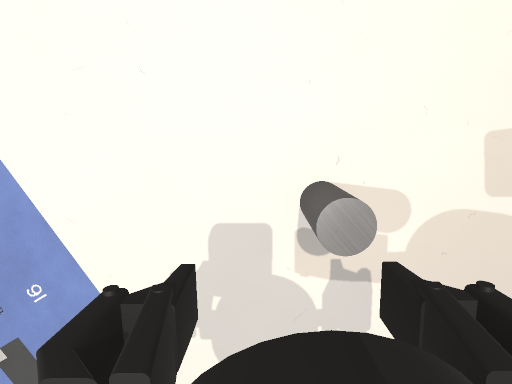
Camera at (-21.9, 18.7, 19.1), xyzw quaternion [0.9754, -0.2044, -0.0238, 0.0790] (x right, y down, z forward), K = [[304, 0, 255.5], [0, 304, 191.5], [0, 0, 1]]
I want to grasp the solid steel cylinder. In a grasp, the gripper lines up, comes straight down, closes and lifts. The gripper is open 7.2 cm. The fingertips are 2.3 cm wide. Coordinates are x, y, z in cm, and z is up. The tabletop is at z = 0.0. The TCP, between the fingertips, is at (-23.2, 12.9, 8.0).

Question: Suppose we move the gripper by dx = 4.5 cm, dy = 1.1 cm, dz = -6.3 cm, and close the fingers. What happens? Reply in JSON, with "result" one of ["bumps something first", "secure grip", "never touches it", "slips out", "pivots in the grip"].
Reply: {"result": "secure grip"}

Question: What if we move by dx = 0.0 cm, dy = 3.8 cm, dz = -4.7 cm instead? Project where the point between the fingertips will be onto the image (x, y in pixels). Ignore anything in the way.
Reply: (252, 186)

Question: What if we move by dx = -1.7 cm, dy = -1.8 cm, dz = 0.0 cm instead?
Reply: (266, 345)
